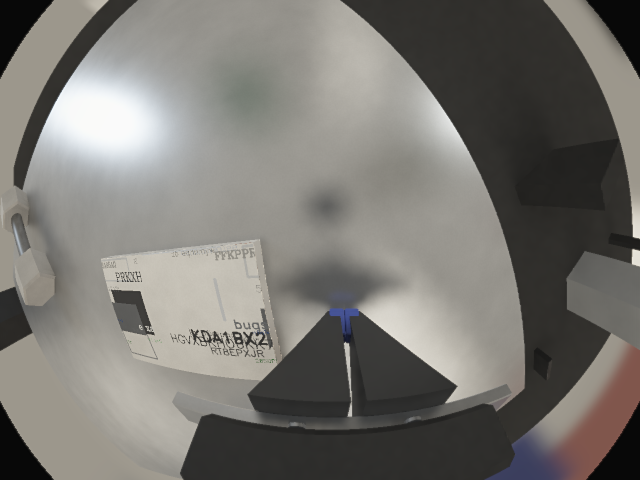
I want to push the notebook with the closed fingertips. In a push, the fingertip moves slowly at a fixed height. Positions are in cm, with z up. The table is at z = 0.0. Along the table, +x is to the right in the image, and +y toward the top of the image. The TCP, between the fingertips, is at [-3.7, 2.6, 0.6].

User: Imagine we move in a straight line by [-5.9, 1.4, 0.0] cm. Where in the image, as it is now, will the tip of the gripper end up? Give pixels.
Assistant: [233, 285]

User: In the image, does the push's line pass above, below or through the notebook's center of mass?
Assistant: Above it

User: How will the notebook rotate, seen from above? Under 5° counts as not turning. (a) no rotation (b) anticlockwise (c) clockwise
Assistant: b
